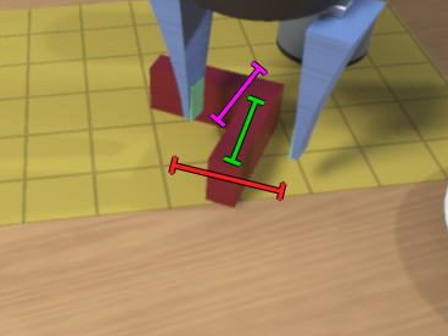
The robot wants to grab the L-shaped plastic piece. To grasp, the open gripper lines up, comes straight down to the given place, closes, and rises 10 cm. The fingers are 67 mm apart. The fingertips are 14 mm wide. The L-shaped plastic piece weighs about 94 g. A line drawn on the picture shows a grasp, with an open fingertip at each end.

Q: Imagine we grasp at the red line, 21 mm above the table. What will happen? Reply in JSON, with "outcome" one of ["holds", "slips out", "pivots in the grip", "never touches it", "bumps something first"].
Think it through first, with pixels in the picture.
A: Open fingertips: (173, 165) and (281, 191)
Way in: clear.
The fingers overlap it by 13 mm from their tips.
Width at the pads: 18 mm
Once gripped, the pads press on it head-on.
Weight: about 94 g
Center of mass: (225, 118), 61 mm horizontally from the middle of where it's gripped
The pads can hold that.
Answer: {"outcome": "holds"}
